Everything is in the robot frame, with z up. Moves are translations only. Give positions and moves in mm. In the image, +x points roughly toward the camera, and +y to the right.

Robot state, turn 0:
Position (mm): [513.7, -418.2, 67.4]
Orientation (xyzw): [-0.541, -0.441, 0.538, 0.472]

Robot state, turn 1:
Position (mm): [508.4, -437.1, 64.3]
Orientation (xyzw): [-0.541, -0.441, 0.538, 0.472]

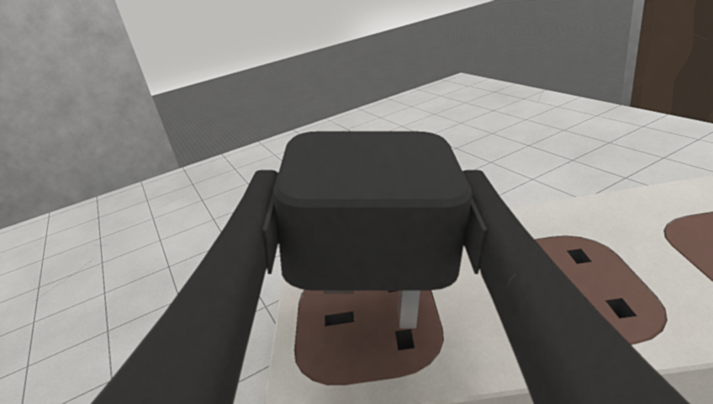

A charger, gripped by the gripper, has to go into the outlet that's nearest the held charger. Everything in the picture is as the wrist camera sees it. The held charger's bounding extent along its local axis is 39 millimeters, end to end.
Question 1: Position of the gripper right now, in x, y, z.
[508.4, -437.1, 64.3]
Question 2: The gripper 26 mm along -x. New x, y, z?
[482.4, -437.1, 64.3]
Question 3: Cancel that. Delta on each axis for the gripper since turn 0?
[-5.3, -18.9, -3.1]
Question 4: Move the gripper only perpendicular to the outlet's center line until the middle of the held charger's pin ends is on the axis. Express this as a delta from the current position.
[0.0, -1.6, 0.0]
